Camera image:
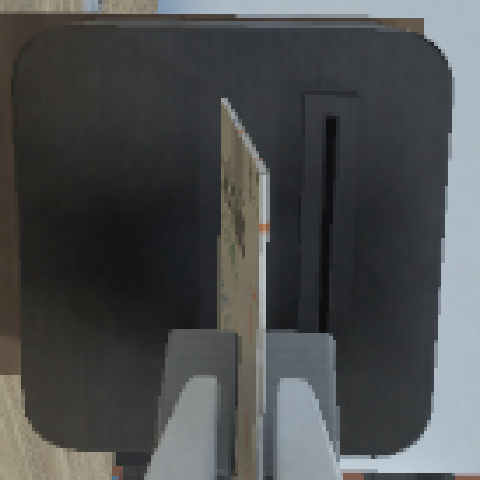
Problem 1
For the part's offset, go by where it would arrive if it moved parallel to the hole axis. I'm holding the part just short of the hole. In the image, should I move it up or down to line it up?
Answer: down
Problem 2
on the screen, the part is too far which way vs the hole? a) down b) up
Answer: b
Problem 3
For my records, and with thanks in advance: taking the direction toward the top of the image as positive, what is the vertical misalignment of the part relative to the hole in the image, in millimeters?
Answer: +4 mm
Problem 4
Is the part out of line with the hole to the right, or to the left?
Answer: left
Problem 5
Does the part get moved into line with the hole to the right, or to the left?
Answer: right
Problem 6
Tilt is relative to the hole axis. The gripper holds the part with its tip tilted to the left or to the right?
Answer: The tip is tilted to the left.
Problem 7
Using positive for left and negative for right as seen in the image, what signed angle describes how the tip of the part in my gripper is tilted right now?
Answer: 4°
